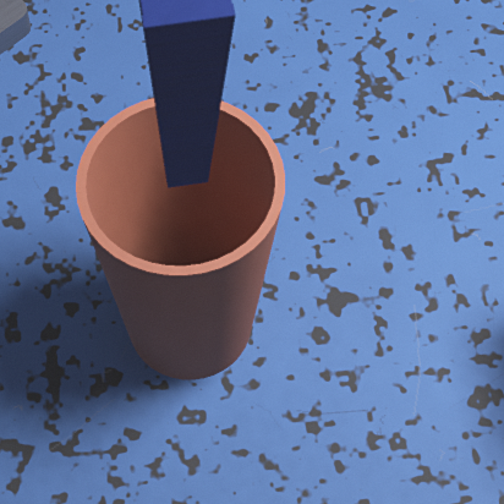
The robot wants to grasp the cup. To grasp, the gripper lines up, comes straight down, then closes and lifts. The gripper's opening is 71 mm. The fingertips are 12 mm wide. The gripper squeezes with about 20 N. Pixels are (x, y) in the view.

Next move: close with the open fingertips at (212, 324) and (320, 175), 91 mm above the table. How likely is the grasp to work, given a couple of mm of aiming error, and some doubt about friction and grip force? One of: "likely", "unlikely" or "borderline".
unlikely
